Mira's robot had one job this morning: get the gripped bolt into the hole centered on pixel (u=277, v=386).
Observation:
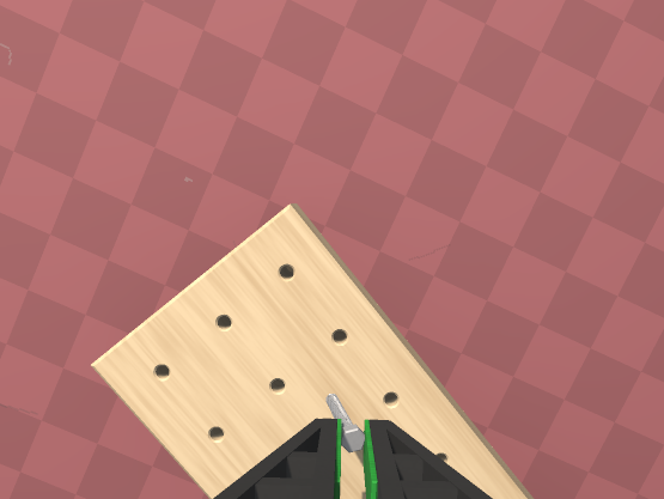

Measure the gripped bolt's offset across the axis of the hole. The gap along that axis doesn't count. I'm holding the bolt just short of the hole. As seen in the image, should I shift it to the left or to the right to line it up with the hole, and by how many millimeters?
To the left, 13.1 mm

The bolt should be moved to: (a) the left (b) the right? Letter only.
a

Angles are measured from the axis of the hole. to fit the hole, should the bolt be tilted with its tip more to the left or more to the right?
right
